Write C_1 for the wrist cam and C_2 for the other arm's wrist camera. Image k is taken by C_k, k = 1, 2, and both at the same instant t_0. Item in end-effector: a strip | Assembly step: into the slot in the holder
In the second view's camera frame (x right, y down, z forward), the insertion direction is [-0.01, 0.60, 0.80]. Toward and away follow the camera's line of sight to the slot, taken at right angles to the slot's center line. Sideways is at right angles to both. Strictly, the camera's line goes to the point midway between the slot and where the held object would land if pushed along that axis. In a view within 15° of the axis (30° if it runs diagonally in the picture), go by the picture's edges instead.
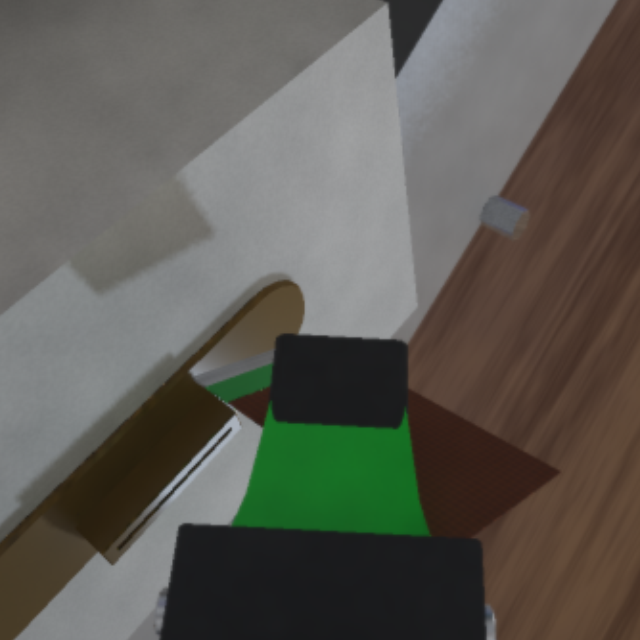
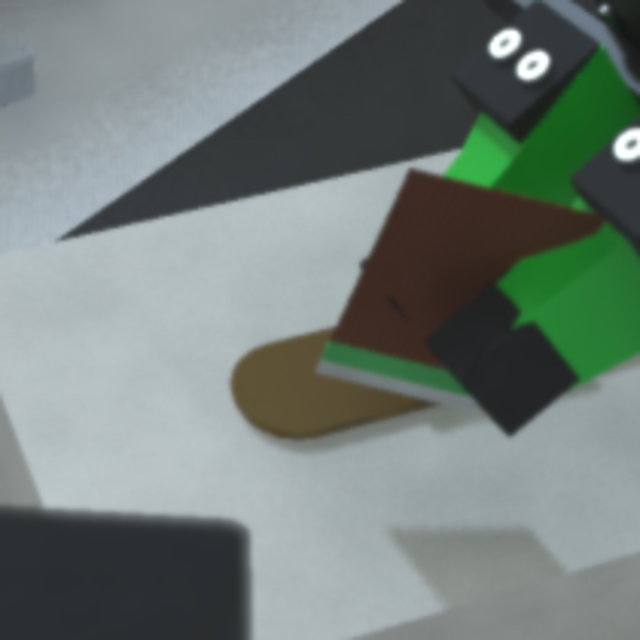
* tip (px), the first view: (256, 356)
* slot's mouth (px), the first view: (177, 486)
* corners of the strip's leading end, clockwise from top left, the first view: (195, 375), (310, 336), (310, 338), (195, 378)
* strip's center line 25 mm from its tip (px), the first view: (354, 415)
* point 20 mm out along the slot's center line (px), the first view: (253, 553)
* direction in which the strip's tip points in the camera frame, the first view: [-0.71, -0.26, 0.65]
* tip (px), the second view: (394, 390)
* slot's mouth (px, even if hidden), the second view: (468, 303)
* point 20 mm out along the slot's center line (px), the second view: (492, 219)
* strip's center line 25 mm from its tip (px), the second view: (440, 311)
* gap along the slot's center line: 3.1 mm
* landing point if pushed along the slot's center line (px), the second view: (391, 402)
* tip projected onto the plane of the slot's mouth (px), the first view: (244, 347)

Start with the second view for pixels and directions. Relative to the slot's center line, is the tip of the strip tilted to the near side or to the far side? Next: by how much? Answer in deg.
9° to the far side

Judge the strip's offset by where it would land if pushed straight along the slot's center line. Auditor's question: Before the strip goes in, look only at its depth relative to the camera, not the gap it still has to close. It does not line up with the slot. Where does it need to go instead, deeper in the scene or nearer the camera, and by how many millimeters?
Deeper in the scene, 27.7 mm

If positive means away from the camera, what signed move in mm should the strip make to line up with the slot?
+27.7 mm

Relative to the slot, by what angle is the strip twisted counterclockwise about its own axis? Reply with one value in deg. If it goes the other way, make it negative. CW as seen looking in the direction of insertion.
-31

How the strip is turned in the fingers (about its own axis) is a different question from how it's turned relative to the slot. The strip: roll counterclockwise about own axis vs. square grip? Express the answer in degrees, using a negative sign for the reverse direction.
-30

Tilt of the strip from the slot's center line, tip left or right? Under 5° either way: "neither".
left

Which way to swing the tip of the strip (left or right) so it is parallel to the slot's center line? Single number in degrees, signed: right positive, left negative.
9
